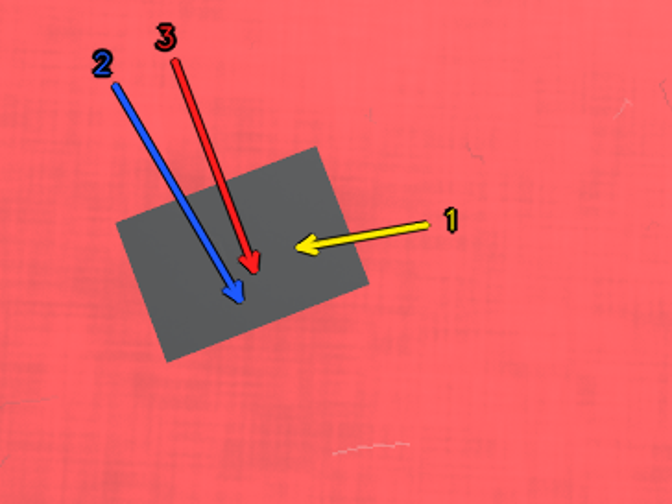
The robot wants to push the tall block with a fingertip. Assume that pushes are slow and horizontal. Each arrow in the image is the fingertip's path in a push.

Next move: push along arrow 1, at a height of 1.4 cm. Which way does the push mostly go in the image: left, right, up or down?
left

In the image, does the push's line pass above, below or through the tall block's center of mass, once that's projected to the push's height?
Through it

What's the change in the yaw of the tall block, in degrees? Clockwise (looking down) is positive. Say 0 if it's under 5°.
0
